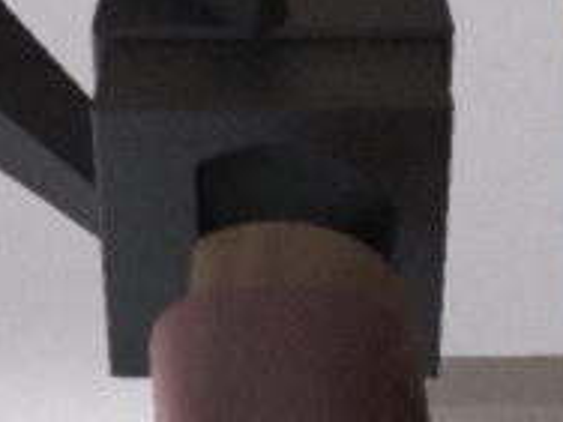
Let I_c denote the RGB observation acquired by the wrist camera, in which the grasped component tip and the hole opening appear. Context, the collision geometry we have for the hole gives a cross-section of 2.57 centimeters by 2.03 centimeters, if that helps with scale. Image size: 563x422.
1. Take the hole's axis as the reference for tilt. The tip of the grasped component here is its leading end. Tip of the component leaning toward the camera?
Yes

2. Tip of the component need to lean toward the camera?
No

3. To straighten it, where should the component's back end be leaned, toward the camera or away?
It should be leaned toward the camera.
